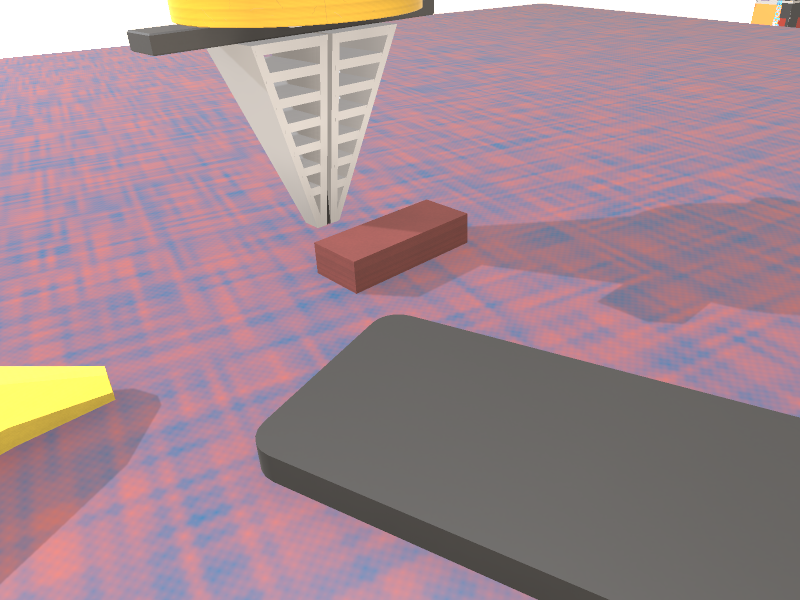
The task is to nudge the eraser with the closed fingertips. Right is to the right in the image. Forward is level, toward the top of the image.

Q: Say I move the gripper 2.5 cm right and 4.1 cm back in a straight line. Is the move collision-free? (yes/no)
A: no
